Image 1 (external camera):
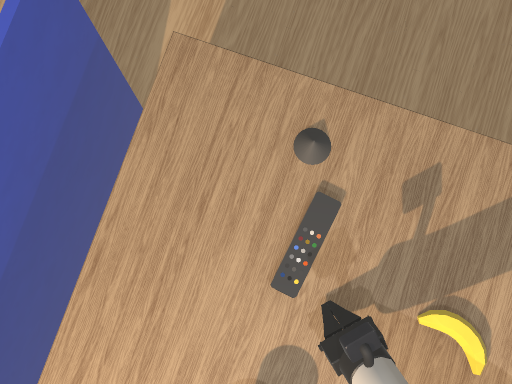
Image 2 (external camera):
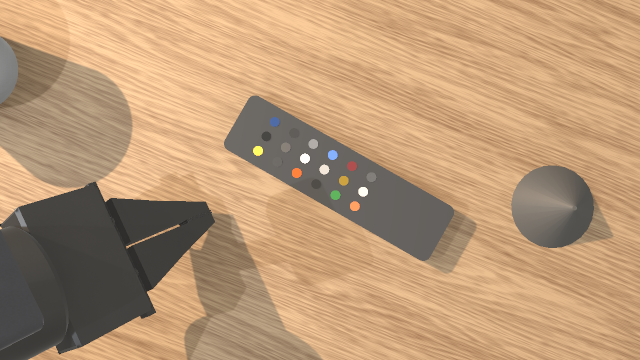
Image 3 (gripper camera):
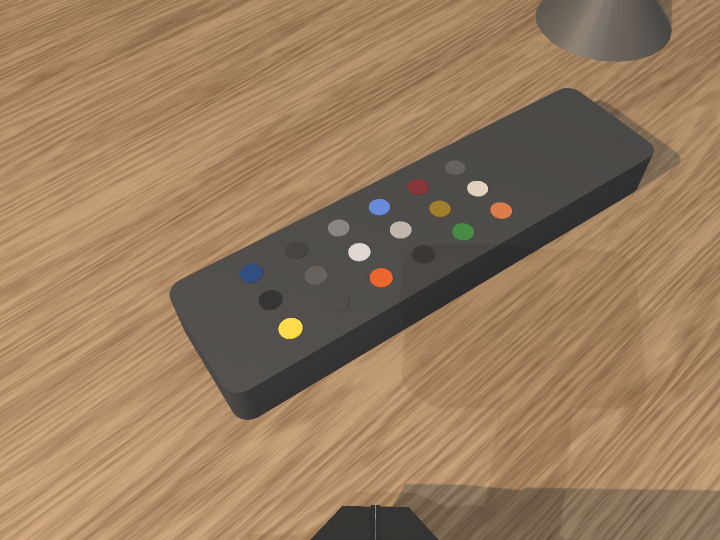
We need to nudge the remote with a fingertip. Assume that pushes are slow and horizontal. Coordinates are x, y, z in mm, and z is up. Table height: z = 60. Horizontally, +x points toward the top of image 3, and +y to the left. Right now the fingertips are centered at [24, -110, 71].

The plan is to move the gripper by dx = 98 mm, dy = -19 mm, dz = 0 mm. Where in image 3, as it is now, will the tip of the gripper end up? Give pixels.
[426, 226]

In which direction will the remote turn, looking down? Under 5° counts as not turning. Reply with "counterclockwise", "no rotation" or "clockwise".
clockwise

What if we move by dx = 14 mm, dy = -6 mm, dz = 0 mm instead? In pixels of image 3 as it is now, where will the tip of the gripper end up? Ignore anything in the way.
[398, 471]

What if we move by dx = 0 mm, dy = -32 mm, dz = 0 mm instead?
[502, 527]

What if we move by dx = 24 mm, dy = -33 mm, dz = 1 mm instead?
[498, 434]
